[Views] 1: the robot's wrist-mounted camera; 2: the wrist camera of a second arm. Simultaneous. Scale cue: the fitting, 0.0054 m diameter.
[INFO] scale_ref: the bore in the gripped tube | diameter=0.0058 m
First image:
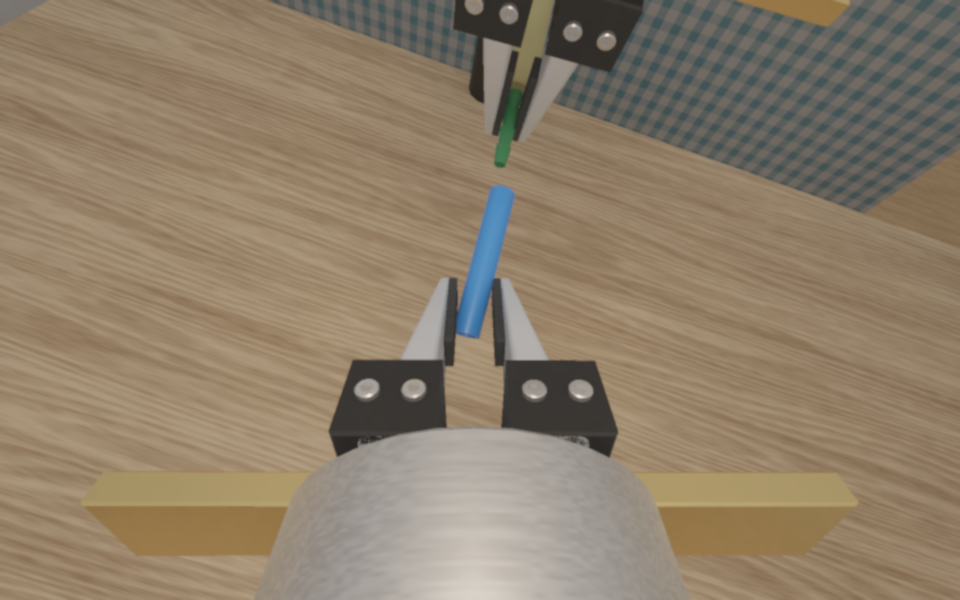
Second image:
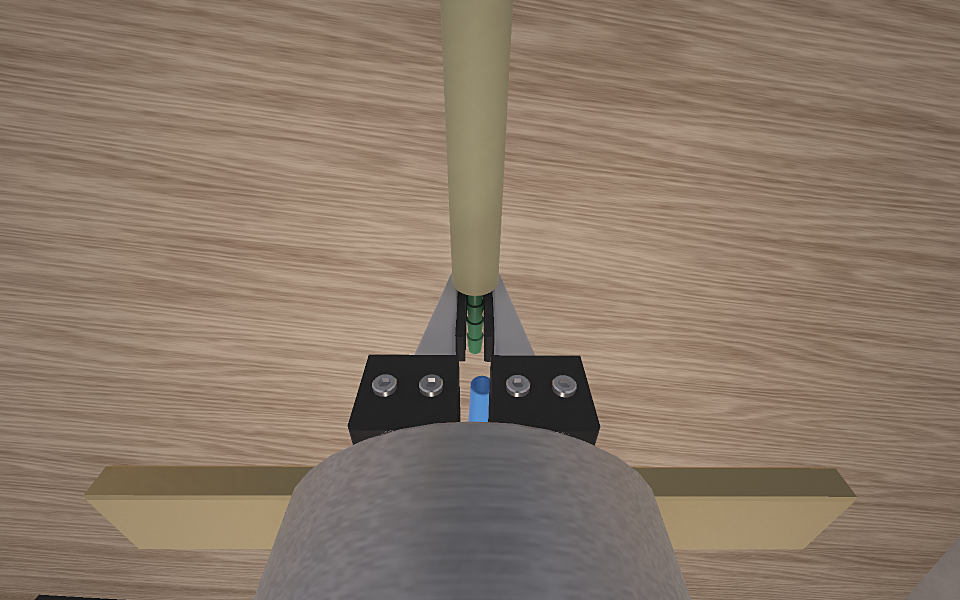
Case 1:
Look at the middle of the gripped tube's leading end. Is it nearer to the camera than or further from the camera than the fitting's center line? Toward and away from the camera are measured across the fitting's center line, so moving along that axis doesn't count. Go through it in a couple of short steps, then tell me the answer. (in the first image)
The first image: leading end at (502, 192), fitting at (499, 164)
The second image: leading end at (482, 384), fitting at (474, 349)
Let g be the gap along the axis, d the offset away from the first image's camera, and s the offset to the right in the first image
s ≈ 2.9 mm
In the first image it looks 8.0 mm out along the axis: 0.86 g + 0.51 d - 0.01 s = 8.0
In the second image it looks 12.1 mm out along the axis: 0.66 g - 0.75 d + 0.04 s = 12.1
Solving: g = 12.4 mm, d = -5.1 mm
=> Nearer

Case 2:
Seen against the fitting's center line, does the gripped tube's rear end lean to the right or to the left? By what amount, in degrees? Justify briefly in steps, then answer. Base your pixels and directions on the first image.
Leading end at (502, 192)
30 mm back along its center line: (480, 277)
If it were straight, that would be at (483, 278)
The difference has a component of 3.5 px to the left
At about 3.23 px/mm, that's 3.5 / 3.23 = 1.1 mm
Its rear end leans asin(1.1 / 30) = 2° that way, so its leading end points to the right
=> Left, 2°

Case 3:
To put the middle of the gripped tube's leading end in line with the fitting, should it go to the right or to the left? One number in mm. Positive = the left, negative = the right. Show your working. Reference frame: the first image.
Leading end at (502, 192), fitting at (499, 164)
Gap along the axis ≈ 12.4 mm
Pushed straight on, it lands at (509, 158)
Its miss has a component of 8.7 px to the right
Scale that way ≈ 2.95 px/mm
Offset = 8.7 / 2.95 = 2.9 mm
=> 2.9

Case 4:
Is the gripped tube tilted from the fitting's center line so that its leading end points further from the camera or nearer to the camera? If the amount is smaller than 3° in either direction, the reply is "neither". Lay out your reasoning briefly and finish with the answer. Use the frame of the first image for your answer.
If it were straight, the gripped tube would be seen about 63° from end-on
It's seen about 62° from end-on
Its rear end leans 63 - 62 = 1° nearer to the camera, so its leading end points further from the camera
=> neither

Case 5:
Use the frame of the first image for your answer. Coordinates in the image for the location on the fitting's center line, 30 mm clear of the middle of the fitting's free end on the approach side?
(481, 245)

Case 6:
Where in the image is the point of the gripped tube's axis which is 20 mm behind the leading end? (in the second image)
(479, 417)

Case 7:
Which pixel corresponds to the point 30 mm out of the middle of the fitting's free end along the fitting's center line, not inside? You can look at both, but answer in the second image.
(474, 401)

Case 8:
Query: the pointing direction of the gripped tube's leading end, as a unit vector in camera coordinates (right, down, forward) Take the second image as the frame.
[0.05, -0.75, -0.66]

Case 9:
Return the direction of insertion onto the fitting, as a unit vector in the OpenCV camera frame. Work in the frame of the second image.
[0.01, -0.74, -0.67]

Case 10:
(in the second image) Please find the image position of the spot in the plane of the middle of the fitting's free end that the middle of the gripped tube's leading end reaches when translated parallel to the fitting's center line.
(483, 361)

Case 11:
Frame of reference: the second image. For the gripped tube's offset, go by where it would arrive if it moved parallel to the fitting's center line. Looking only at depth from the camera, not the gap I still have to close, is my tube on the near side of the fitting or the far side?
It's on the near side.

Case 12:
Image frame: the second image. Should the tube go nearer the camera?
No
